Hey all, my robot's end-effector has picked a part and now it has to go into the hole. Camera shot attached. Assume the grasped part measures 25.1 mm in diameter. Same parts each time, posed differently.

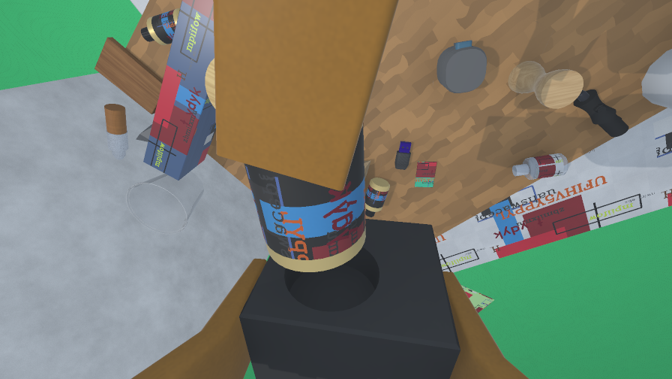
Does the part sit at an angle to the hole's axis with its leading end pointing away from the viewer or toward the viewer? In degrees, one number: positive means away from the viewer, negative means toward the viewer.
0
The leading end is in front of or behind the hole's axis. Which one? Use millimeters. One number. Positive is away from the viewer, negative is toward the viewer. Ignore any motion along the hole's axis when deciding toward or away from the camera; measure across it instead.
0
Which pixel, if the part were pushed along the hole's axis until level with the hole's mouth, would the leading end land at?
(318, 269)

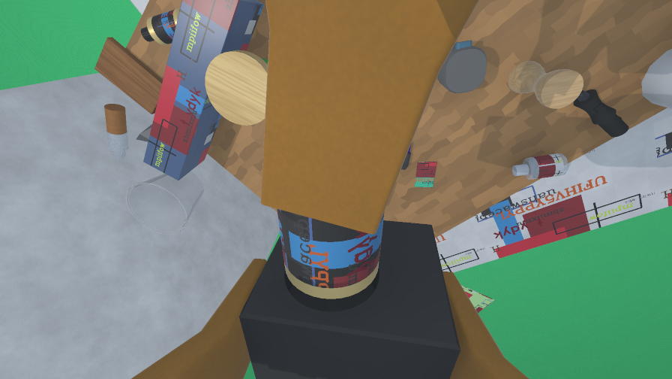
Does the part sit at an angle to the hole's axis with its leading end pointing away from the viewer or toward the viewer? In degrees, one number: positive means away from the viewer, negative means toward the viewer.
0
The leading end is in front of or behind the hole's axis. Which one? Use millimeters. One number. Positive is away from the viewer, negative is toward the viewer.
0
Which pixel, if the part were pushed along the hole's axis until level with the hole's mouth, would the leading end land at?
(332, 269)

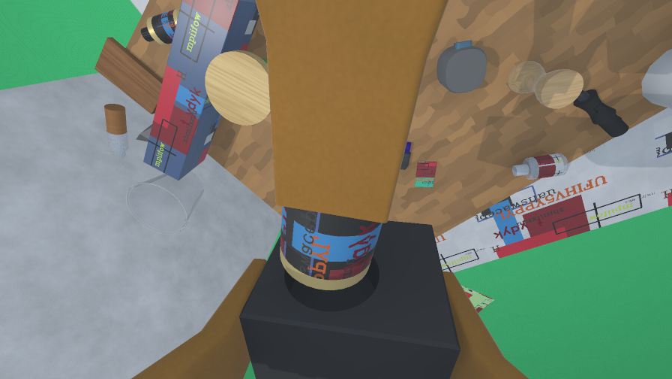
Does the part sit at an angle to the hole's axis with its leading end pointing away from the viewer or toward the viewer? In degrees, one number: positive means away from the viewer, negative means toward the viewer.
2
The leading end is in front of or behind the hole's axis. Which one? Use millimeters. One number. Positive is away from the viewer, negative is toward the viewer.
3
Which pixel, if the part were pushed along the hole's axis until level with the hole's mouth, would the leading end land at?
(324, 262)

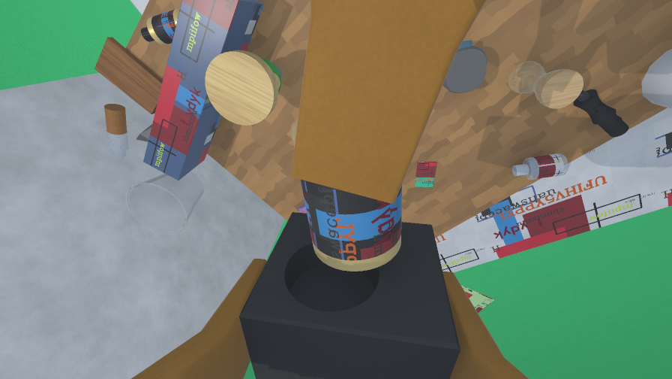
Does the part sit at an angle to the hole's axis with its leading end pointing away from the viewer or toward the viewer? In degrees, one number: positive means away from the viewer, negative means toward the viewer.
-1
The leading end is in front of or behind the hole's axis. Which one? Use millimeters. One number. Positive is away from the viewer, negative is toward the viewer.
7
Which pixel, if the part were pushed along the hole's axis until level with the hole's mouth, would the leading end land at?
(356, 253)

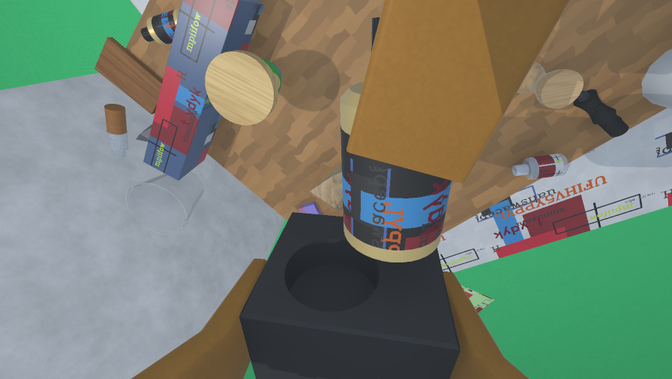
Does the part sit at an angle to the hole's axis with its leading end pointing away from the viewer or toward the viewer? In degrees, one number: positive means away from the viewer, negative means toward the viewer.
0
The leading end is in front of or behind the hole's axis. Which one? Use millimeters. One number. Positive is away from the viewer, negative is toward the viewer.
5
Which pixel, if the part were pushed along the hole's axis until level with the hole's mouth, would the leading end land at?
(387, 260)

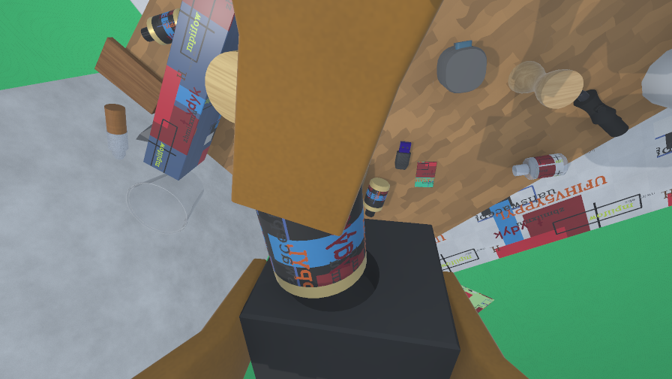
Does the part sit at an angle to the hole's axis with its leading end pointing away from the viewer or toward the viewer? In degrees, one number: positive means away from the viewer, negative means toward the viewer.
-2
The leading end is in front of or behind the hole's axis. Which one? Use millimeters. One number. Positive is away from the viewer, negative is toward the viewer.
1
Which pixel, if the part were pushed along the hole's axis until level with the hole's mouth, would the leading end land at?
(321, 268)
